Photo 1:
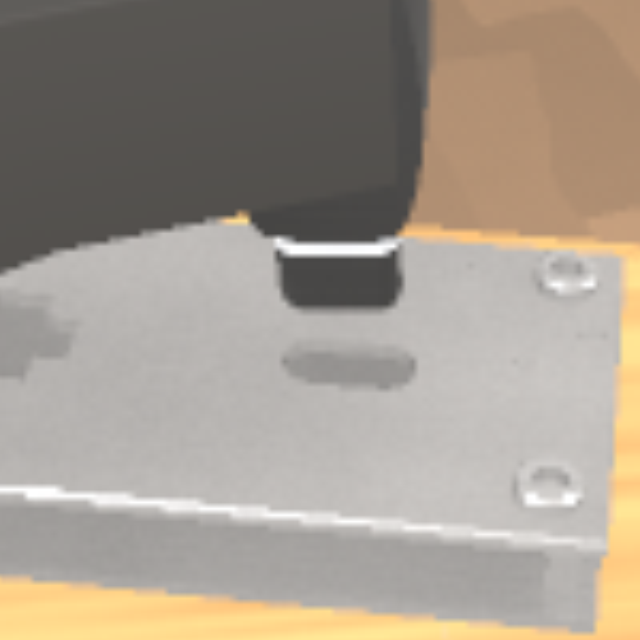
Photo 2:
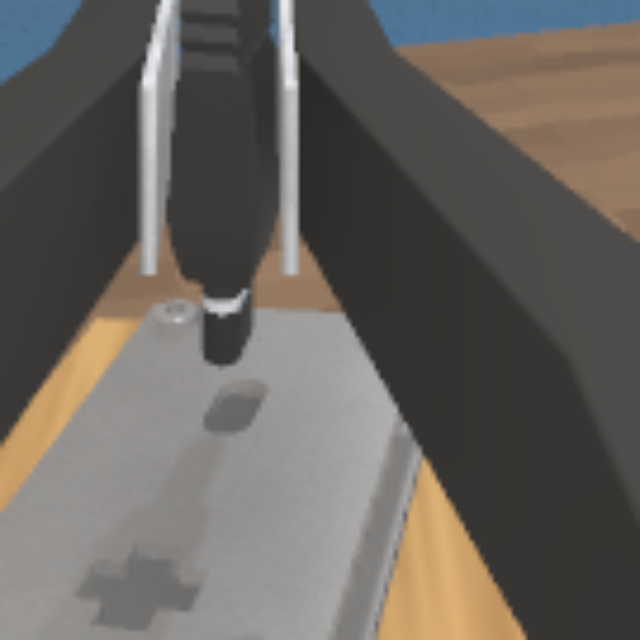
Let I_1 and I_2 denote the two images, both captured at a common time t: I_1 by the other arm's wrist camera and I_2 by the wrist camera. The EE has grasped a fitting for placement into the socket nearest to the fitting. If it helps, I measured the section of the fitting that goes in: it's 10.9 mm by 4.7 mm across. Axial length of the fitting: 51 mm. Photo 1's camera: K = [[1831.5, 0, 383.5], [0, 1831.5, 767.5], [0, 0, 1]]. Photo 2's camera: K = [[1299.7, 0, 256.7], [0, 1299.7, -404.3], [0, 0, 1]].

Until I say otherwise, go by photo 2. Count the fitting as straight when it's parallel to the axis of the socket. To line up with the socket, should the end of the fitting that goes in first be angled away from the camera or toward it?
toward

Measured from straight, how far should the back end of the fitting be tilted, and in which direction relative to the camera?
4°, away from the camera

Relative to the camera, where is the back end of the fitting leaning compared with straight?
Toward the camera

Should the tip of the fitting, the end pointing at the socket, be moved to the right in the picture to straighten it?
Yes

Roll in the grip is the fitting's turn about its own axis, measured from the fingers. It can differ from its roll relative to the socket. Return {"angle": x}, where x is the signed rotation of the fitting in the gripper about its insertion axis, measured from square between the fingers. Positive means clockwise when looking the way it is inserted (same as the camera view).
{"angle": 14}

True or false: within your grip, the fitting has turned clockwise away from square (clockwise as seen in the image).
True

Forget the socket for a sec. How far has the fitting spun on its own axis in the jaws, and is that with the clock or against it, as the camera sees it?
14 degrees with the clock
